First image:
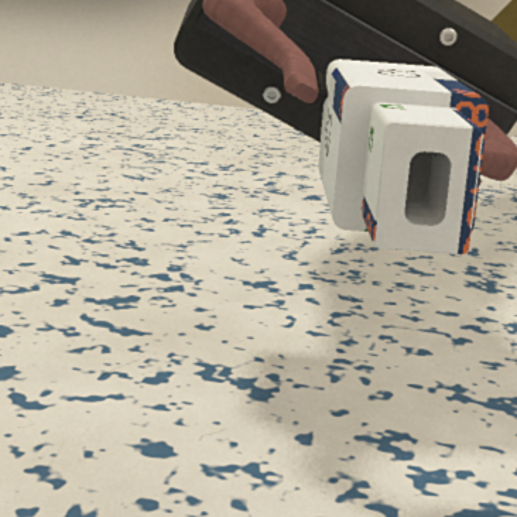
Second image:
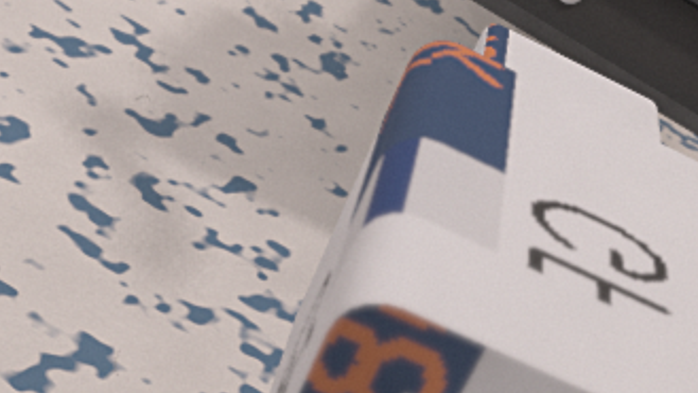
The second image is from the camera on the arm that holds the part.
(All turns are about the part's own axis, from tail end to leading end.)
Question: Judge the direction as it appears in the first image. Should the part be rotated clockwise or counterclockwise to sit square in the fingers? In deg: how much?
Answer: Clockwise, 25°
